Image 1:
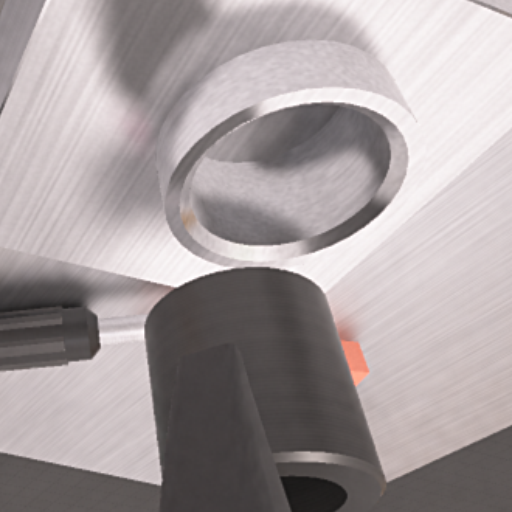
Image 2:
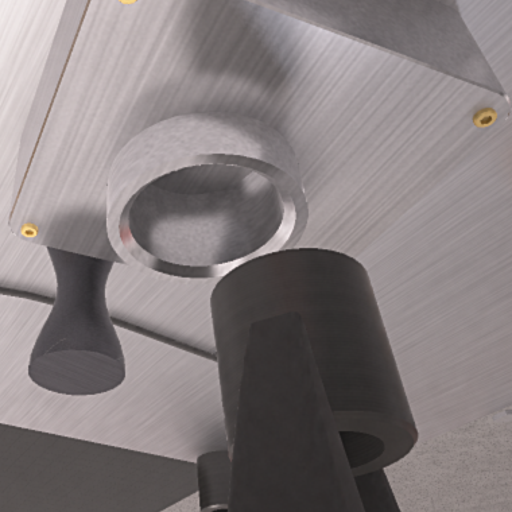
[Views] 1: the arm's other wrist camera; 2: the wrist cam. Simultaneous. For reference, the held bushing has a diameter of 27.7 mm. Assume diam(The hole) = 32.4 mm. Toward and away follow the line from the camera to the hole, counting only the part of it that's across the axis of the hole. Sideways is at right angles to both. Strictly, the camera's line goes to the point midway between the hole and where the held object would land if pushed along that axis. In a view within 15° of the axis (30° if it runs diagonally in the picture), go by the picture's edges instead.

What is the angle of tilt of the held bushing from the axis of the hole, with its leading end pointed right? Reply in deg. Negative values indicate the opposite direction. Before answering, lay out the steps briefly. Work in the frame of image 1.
Leading end at [234, 324]
10 mm back along its center line: [246, 380]
If it were straight, that would be at [247, 380]
The difference has a component of 1.2 px left
At about 7.08 px/mm, that's 1.2 / 7.08 = 0.2 mm
Its back end leans asin(0.2 / 10) = 1° that way, so its leading end points right
Answer: +1
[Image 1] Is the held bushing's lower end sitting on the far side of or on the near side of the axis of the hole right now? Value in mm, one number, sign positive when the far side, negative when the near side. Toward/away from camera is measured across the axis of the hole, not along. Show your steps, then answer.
Image 1: leading end at [234, 324], hole at [290, 190]
Image 2: leading end at [288, 296], hole at [206, 227]
Let g be the gap along the axis, d the offset away from image 1's camera, and s the offset to the right in image 1
s ≈ -13.9 mm
In image 1 it looks 16.6 mm out along the axis: 0.75 g + 0.66 d + 0.05 s = 16.6
In image 2 it looks 13.8 mm out along the axis: 0.77 g - 0.62 d + 0.15 s = 13.8
Solving: g = 21.8 mm, d = 1.4 mm
Answer: +1.4
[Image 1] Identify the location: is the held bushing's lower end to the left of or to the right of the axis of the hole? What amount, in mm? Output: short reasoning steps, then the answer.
Leading end at [234, 324], hole at [290, 190]
Gap along the axis ≈ 21.9 mm
Pushed straight in, it lands at [209, 220]
Its miss has a component of 86.2 px left
Scale that way ≈ 6.21 px/mm
Offset = 86.2 / 6.21 = 13.9 mm
Answer: Left, 13.9 mm
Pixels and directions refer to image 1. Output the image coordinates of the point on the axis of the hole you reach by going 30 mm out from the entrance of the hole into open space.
[343, 341]
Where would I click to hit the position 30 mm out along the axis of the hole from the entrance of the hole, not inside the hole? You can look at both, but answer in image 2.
[219, 354]
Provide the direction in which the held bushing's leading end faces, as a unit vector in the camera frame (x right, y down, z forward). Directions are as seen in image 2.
[-0.01, -0.79, 0.61]
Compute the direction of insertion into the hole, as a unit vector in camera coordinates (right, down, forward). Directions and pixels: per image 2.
[0.01, -0.79, 0.61]
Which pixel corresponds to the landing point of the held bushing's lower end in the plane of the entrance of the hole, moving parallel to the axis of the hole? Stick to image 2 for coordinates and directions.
[270, 205]
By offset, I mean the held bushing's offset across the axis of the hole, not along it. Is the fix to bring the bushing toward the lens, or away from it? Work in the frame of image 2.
Away from the lens, 3.8 mm.
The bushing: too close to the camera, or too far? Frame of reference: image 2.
Too close
